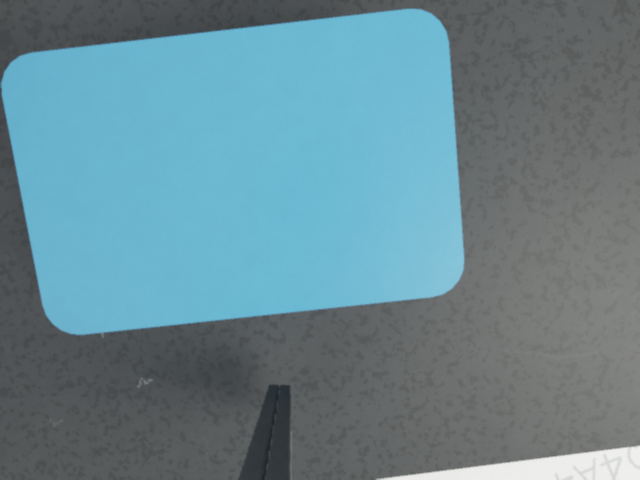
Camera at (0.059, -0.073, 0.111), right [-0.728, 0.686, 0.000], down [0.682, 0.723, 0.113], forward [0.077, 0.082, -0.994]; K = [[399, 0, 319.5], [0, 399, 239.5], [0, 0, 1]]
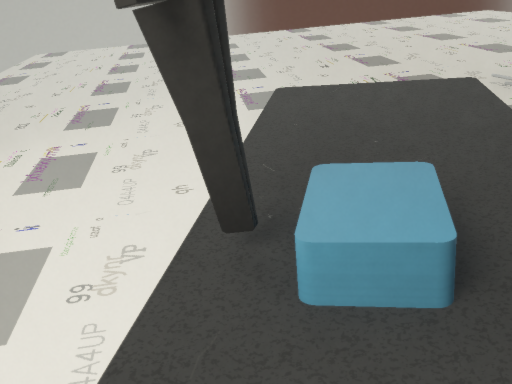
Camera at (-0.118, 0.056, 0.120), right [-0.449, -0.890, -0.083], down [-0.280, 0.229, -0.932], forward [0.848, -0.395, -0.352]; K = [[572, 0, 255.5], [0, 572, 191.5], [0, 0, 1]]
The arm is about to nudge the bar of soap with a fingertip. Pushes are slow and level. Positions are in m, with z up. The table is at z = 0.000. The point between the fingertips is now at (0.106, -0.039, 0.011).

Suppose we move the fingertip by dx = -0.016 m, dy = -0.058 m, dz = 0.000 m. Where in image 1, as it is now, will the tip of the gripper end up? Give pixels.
(165, 206)

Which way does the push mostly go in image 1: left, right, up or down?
up

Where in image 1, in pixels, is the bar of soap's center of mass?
(249, 181)

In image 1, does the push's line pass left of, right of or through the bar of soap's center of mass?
Left of it

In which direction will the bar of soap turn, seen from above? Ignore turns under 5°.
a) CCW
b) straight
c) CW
c

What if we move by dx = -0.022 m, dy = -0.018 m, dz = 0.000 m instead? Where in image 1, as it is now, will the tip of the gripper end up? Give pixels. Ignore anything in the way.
(295, 305)

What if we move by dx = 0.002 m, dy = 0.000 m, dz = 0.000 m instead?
(275, 412)
